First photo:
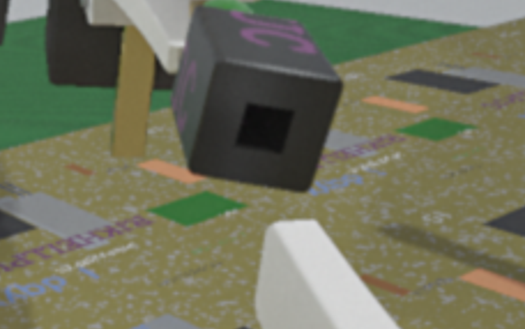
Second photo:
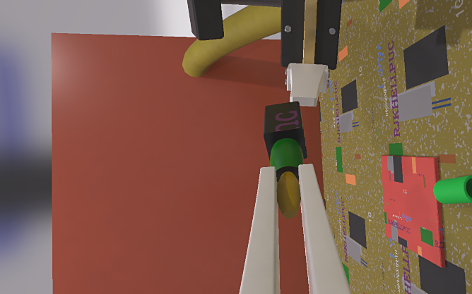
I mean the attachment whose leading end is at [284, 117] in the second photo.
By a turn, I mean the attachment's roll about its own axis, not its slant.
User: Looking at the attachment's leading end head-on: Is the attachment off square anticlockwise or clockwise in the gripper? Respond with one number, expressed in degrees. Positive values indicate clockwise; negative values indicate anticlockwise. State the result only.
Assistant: 6
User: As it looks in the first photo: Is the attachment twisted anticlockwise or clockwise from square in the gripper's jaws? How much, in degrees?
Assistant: 6° clockwise
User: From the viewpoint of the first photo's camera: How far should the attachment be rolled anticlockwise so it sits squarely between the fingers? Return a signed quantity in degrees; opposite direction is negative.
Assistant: 6
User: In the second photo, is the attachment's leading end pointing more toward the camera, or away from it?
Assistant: Away
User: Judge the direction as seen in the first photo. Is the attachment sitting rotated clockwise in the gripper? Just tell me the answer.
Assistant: Yes
